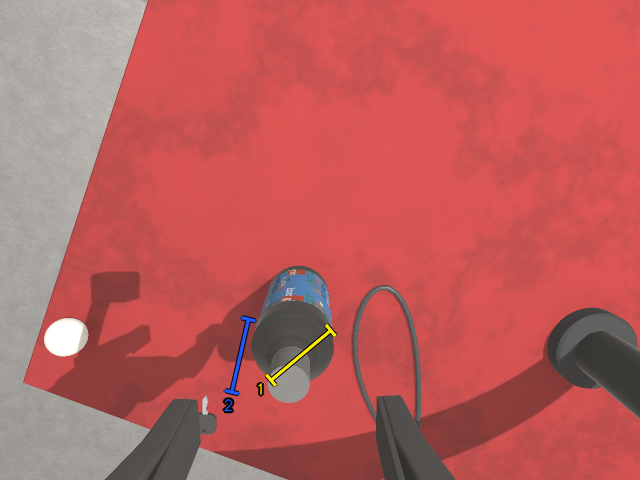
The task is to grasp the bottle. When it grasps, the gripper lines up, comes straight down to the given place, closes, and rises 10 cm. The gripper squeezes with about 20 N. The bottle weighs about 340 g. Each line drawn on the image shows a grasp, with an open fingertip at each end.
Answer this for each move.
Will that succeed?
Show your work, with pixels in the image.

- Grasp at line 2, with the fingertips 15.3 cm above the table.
Open fingertips: (231, 392) and (248, 319)
Way in: clear.
Between the pads: nothing. They close 1.5 cm to the side of it.
Answer: No
